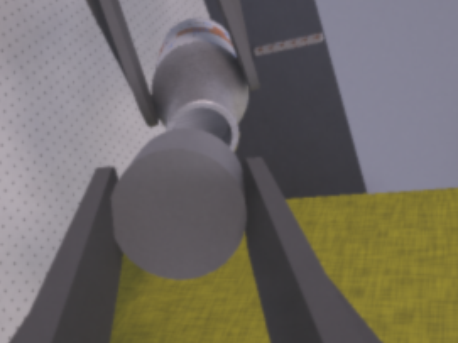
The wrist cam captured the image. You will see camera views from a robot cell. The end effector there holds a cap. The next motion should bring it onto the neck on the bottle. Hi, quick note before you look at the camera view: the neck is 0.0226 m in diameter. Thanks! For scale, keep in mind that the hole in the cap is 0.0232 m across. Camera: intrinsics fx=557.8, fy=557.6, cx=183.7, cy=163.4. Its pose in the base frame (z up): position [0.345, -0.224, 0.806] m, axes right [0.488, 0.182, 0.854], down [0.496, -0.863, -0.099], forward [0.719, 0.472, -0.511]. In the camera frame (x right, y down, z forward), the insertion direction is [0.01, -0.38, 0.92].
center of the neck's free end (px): (202, 136)
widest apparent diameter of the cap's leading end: 115 px
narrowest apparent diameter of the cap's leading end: 110 px
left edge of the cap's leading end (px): (129, 184)
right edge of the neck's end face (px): (237, 135)
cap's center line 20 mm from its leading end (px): (178, 211)
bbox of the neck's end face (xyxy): [167, 102, 237, 168]
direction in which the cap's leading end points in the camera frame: [0.09, -0.24, 0.97]
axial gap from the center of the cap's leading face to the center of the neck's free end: 39.5 mm
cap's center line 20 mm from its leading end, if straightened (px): (185, 224)
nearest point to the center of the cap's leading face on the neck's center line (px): (205, 191)
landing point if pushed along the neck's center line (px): (187, 131)
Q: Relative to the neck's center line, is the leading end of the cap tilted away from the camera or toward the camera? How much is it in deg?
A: away, 8.6°
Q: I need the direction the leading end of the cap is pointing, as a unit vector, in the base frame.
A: [0.62, 0.68, -0.40]
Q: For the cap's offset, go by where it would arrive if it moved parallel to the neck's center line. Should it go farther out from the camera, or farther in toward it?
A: Farther out from the camera, 1.8 mm.
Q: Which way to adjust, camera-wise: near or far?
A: Far.
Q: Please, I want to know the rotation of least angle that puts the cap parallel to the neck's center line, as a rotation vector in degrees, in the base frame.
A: [1, 4, 9]
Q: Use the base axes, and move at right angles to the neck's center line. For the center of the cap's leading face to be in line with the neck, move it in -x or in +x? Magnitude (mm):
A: +x, 3.4 mm
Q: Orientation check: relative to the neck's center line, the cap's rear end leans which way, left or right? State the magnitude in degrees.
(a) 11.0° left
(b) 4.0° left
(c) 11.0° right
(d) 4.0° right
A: b
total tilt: 9.5°
